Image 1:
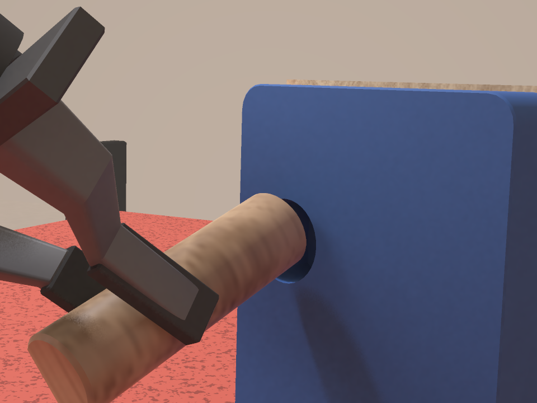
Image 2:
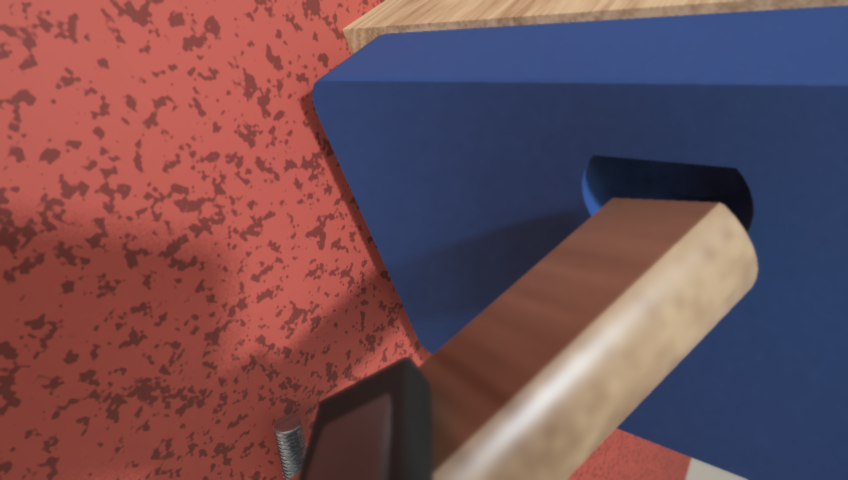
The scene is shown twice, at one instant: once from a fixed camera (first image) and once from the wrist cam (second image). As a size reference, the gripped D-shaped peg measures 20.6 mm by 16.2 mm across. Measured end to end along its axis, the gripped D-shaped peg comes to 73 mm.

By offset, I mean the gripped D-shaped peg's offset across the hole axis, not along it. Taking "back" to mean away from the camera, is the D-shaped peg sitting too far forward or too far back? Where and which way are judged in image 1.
too far forward
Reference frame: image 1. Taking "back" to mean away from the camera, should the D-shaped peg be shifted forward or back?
back
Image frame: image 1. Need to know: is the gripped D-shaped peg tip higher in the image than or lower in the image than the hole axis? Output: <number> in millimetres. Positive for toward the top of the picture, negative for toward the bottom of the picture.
3.7
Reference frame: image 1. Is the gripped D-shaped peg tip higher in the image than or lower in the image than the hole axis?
Higher
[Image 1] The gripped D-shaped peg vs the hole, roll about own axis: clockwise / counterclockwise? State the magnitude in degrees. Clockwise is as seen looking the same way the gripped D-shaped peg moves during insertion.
22° counterclockwise
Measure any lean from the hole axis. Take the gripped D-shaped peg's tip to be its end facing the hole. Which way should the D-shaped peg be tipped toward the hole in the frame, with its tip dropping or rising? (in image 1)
dropping
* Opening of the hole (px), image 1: (284, 241)
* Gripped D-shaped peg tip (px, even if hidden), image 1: (276, 227)
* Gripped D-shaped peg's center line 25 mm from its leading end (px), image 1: (212, 272)
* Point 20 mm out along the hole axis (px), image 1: (228, 249)
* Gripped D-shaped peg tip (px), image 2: (682, 232)
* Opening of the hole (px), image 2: (660, 202)
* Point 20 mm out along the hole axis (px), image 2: (606, 303)
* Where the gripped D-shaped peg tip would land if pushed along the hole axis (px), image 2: (691, 212)
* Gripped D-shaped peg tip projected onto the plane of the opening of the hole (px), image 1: (288, 226)
